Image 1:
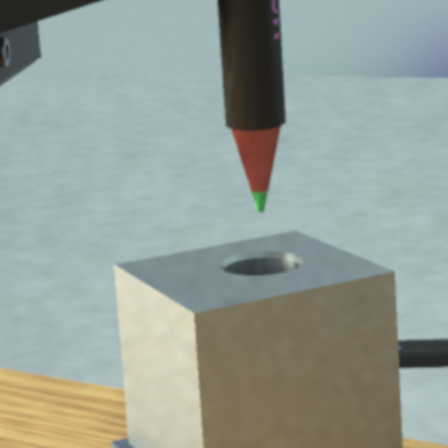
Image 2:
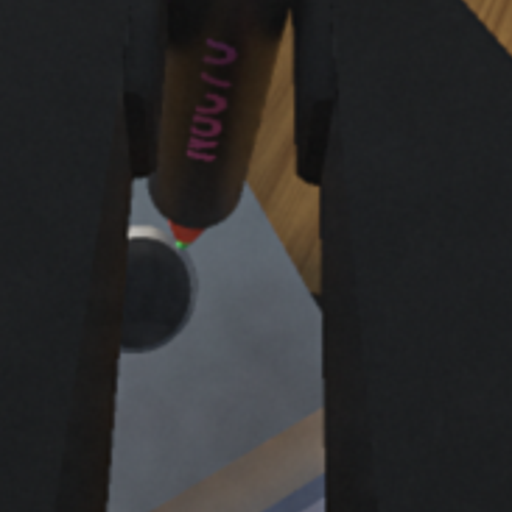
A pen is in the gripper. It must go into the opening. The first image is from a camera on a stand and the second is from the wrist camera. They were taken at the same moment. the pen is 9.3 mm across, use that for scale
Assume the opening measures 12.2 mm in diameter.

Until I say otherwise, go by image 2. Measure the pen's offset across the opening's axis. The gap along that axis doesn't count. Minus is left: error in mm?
5 mm

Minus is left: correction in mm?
-5 mm

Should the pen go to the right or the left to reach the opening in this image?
The left

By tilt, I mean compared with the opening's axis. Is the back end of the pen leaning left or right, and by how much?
Right, 5.5°

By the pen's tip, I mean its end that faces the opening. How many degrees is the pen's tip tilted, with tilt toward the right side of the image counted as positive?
-5.5°
